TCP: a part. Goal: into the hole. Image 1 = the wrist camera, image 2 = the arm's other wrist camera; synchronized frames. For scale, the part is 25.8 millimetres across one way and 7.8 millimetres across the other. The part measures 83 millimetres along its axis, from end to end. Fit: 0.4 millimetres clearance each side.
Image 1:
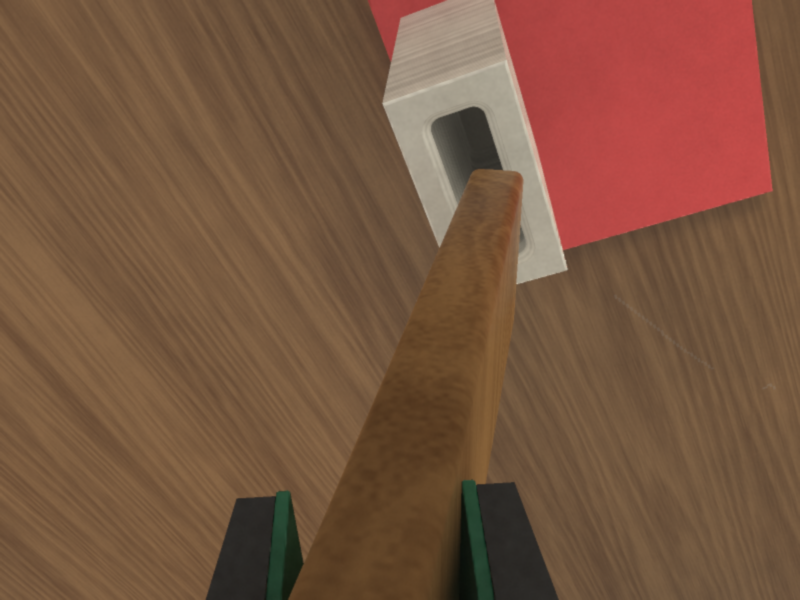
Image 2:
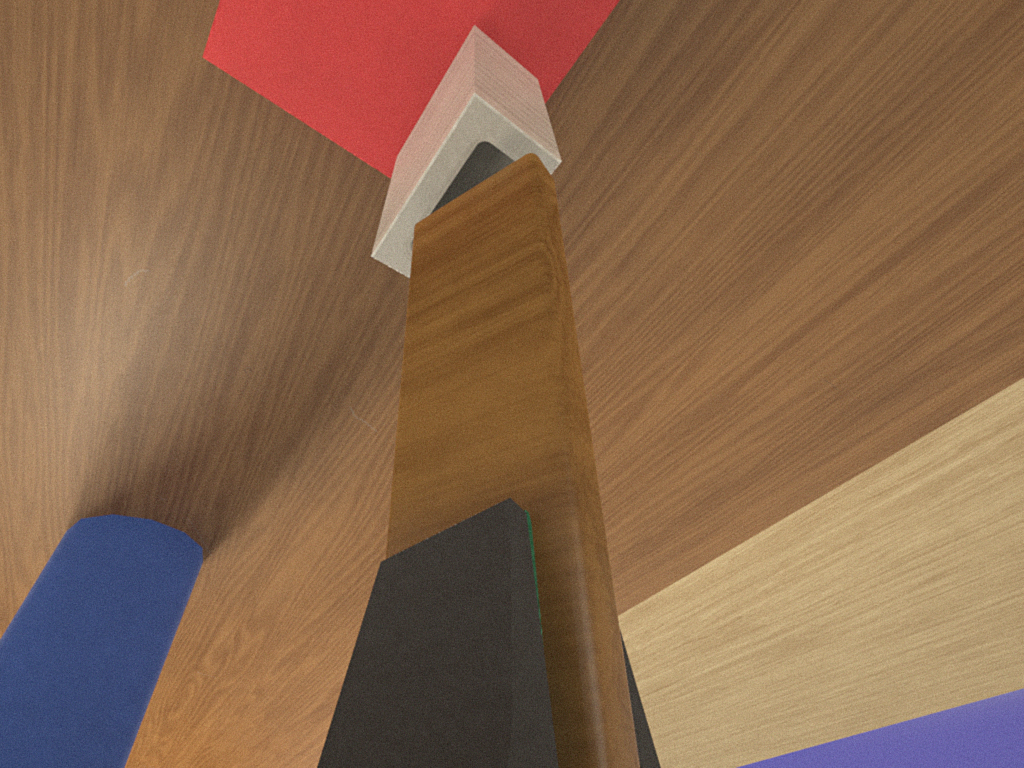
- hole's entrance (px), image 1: (480, 192)
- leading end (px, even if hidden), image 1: (493, 249)
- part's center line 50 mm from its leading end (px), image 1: (437, 458)
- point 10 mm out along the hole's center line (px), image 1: (483, 223)
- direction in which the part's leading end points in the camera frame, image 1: [0.22, -0.46, 0.86]
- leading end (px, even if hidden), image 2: (481, 203)
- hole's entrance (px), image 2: (461, 212)
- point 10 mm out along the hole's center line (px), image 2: (460, 238)
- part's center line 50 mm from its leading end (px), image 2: (487, 463)
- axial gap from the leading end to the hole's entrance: 7.1 mm
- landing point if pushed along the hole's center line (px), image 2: (481, 186)
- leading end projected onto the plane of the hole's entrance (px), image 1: (491, 227)
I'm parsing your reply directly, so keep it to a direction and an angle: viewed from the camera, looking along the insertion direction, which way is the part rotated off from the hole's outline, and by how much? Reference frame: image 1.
clockwise 19°
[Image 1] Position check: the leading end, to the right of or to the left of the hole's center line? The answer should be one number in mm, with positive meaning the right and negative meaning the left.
+1.1
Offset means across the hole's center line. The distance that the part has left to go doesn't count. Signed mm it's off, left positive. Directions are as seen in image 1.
-1.1 mm
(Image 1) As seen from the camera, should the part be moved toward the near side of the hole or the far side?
near
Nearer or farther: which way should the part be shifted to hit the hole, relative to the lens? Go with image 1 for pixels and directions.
Nearer
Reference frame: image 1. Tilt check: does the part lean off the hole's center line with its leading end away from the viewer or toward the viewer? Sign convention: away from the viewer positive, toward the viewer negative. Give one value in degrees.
+8
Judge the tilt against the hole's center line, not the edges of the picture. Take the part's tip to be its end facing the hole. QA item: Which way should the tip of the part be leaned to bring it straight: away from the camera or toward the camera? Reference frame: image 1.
The tip should be leaned 8° toward the camera.
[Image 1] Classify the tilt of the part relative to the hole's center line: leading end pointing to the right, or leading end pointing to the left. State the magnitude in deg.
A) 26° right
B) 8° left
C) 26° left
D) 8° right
D
